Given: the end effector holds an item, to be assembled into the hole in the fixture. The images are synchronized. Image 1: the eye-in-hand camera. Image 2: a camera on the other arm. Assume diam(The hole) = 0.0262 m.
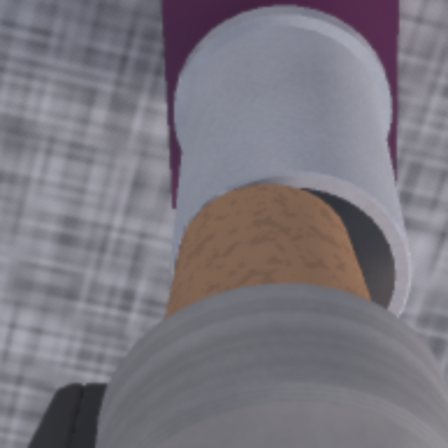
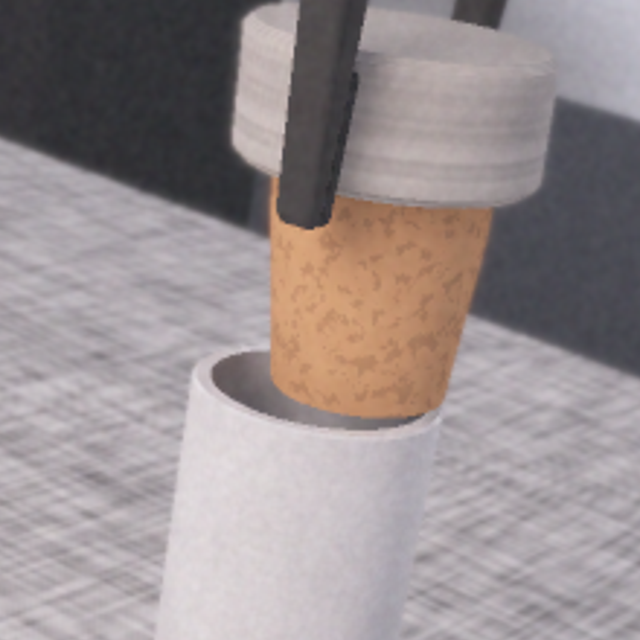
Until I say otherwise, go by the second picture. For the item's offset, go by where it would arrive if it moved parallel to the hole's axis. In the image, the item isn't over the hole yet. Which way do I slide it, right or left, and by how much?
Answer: Left, 5 mm
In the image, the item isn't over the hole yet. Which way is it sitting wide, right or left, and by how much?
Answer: Right, 5 mm
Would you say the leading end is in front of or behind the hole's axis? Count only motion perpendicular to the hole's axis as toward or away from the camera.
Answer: behind
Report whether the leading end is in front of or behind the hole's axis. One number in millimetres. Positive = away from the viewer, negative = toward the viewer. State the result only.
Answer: 2
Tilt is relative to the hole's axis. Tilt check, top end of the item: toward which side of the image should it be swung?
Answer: Right
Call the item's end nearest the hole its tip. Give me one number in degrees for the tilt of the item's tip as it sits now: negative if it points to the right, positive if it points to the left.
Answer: -2°
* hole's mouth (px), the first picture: [291, 279]
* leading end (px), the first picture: [264, 257]
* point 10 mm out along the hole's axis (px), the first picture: [293, 331]
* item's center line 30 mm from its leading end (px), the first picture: [277, 443]
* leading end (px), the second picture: [358, 384]
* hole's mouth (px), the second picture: [319, 388]
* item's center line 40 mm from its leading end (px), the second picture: [401, 55]
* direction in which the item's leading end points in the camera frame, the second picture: [-0.15, 0.93, 0.35]
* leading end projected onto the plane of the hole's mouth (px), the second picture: [357, 389]
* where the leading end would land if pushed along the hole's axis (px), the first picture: [264, 254]
